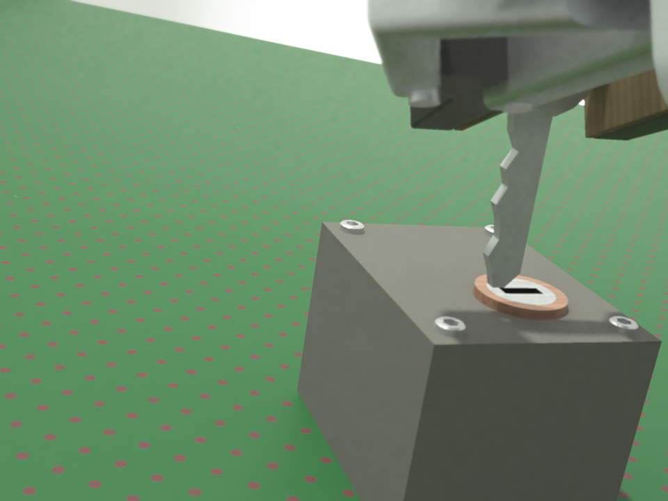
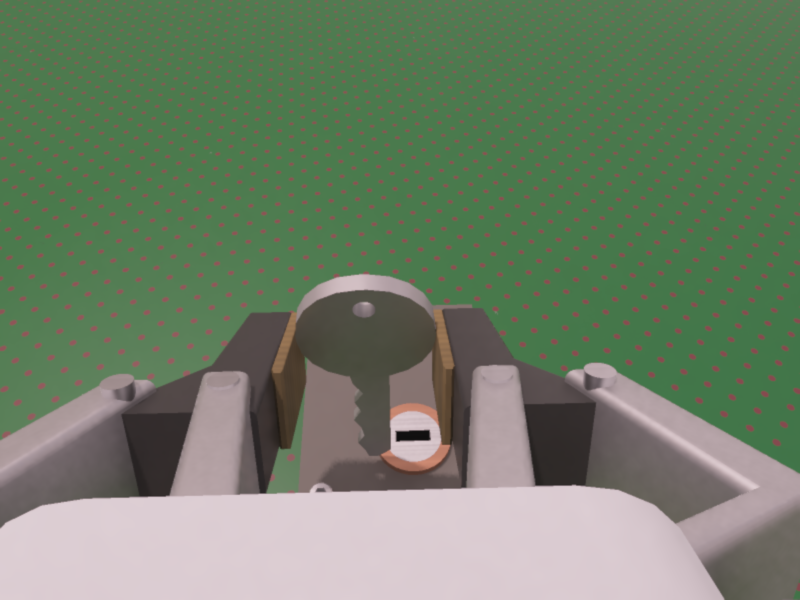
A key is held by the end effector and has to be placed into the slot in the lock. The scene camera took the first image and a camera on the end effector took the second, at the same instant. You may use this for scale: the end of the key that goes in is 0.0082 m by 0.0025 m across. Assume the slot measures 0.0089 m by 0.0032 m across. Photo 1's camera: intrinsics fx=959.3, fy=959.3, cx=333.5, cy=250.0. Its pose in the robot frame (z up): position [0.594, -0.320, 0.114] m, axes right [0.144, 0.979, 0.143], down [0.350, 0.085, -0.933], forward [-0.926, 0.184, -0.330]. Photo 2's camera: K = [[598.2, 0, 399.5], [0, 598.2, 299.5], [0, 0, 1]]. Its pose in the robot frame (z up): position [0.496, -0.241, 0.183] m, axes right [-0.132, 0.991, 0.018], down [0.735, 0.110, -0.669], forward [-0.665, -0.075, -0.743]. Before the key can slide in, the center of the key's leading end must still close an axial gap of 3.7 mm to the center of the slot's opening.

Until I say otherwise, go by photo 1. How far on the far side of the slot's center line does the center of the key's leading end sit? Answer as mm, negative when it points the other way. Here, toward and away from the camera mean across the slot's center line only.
-10.3
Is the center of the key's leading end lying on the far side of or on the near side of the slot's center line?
near side
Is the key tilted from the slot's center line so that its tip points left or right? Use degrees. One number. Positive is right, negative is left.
0.9
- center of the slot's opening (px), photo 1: (521,291)
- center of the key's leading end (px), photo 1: (495,285)
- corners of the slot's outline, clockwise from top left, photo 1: (498,287), (536,288), (543,294), (505,294)
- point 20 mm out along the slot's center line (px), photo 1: (542,198)
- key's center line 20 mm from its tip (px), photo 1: (515,187)
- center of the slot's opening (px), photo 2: (412,435)
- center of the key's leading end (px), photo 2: (374,451)
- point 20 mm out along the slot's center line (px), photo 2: (415,391)
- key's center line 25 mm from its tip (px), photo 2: (370,394)
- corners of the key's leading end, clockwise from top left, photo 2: (369,446), (379,446), (379,455), (369,455)
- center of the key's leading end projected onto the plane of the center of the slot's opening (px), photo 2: (374,458)
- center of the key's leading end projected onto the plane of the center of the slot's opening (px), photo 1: (491,302)
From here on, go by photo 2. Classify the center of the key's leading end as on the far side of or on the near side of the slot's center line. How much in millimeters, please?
6.4 mm to the near side
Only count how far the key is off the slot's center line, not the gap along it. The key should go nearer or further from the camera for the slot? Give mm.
Further, 6.4 mm.
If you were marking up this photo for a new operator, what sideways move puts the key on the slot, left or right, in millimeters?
Right, 9.5 mm
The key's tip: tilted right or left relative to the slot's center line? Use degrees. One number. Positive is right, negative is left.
1.0
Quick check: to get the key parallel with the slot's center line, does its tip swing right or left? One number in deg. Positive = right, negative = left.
-1.0
